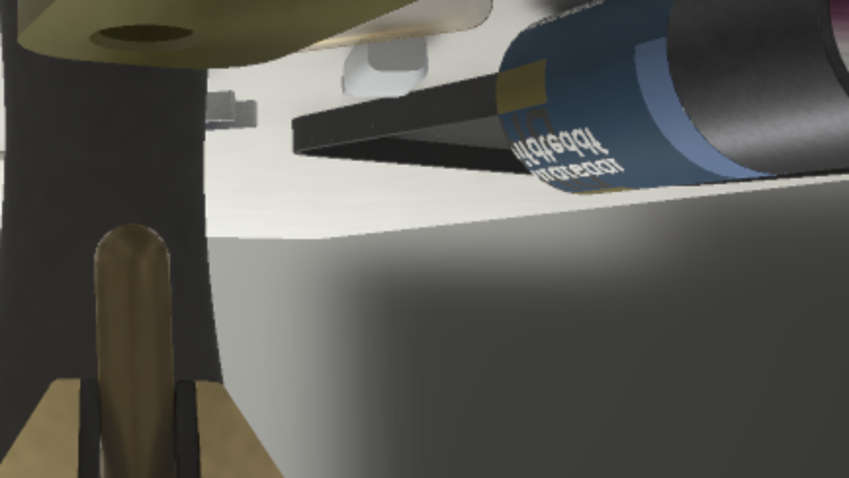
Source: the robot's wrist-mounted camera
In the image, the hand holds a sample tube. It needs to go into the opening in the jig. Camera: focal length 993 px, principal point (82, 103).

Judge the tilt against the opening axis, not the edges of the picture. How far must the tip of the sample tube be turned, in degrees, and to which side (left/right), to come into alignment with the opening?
2 degrees, right

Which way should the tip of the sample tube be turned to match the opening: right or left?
Right

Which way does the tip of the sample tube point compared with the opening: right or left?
Left

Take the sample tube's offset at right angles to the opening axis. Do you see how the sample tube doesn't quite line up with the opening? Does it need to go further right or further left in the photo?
It needs to go further right.

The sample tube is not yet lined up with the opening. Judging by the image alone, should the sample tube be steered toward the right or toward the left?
Toward the right

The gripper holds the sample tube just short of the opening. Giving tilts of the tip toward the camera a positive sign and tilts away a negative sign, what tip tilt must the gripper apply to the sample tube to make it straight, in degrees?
-10°
